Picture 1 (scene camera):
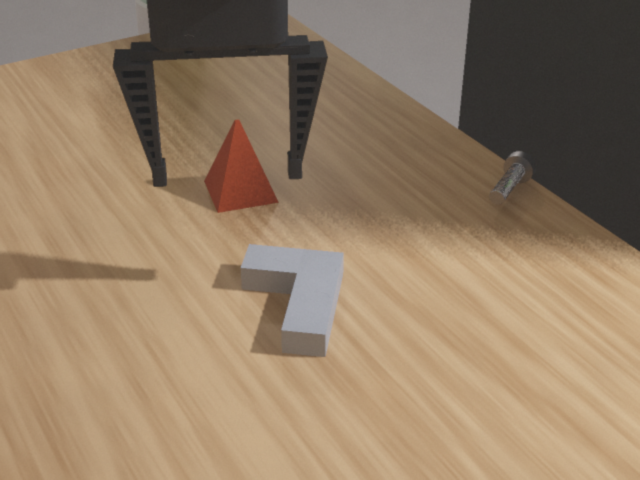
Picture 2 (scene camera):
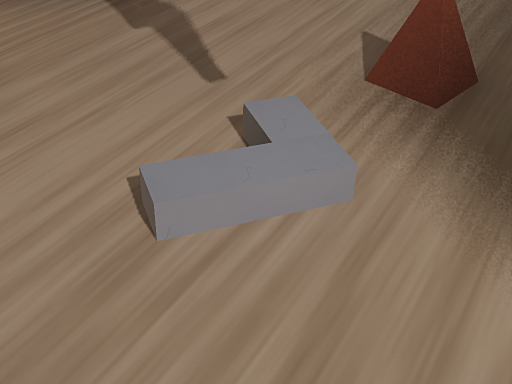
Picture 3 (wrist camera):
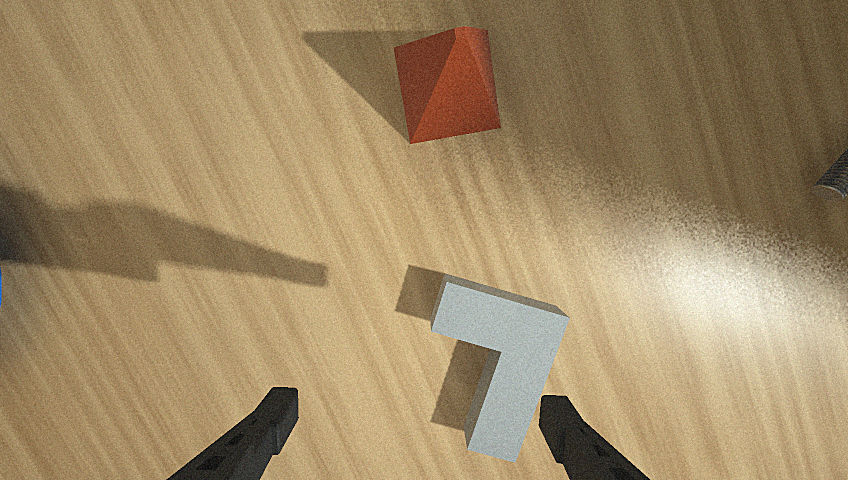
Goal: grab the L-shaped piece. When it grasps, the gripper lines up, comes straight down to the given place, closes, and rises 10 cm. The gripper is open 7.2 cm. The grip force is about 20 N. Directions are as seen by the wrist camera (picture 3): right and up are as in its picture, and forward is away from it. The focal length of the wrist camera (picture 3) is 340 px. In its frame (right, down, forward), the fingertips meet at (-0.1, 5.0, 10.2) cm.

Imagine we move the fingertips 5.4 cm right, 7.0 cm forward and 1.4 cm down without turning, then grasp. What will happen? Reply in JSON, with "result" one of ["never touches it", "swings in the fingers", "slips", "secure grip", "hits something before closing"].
{"result": "secure grip"}

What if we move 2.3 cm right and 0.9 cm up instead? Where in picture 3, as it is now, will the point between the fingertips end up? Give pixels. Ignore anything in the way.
(494, 376)

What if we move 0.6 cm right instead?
(438, 407)

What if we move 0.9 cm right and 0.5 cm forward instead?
(447, 399)

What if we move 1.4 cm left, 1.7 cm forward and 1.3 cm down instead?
(378, 420)

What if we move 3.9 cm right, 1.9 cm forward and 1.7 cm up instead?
(529, 333)

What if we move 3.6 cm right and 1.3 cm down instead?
(538, 449)

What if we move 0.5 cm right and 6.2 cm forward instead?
(430, 344)
